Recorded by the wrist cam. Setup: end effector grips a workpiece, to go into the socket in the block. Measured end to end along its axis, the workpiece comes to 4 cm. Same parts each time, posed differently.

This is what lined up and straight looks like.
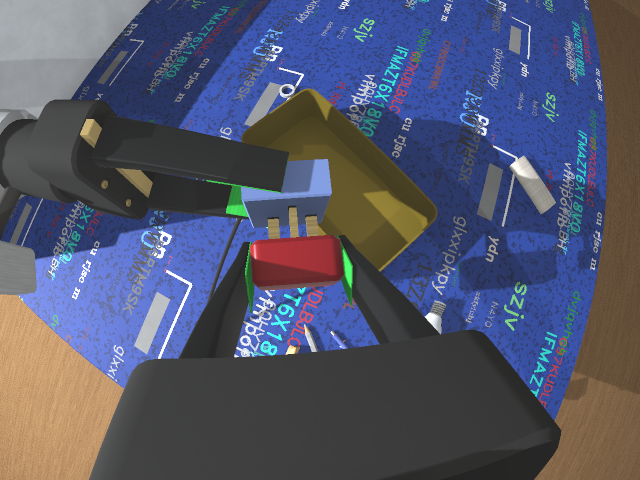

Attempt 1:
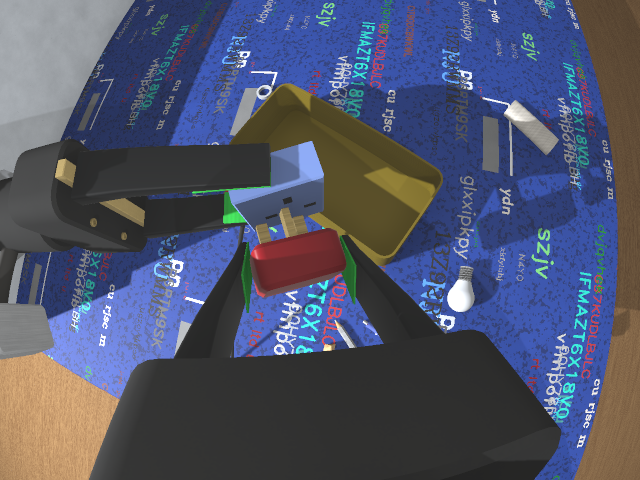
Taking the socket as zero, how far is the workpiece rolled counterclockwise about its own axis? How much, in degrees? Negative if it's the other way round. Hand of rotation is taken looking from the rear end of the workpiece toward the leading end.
-15

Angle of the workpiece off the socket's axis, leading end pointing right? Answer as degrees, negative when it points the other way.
0

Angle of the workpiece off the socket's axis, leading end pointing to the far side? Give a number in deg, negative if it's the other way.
0

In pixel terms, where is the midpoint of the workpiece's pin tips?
(281, 215)

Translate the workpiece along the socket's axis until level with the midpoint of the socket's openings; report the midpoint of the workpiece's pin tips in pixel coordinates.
(281, 214)

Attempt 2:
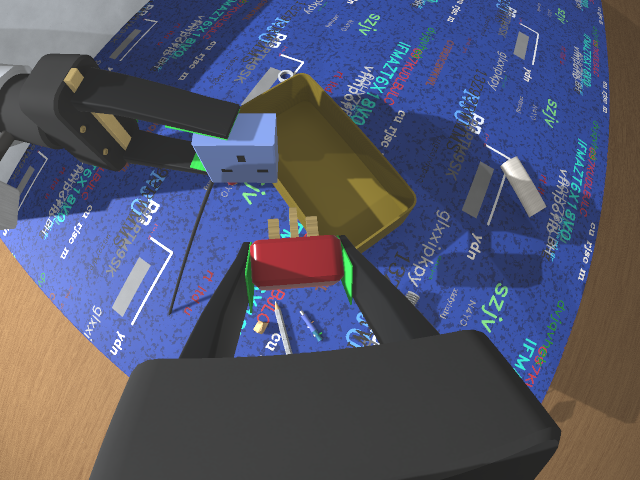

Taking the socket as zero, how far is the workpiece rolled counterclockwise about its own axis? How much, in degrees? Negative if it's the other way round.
0

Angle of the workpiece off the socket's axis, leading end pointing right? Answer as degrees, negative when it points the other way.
-5

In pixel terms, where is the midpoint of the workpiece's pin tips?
(292, 213)

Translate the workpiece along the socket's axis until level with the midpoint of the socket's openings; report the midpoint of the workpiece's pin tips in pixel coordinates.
(293, 165)
